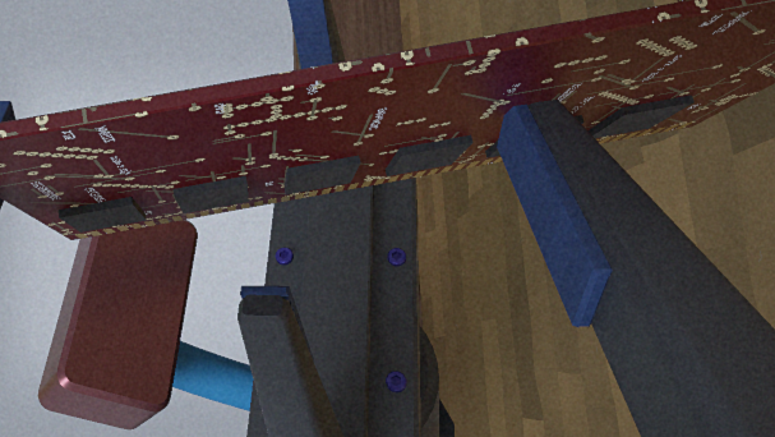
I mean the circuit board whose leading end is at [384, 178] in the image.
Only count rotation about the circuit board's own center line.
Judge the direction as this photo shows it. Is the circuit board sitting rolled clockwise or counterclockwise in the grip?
Counterclockwise
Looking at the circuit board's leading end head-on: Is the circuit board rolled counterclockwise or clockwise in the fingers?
Clockwise
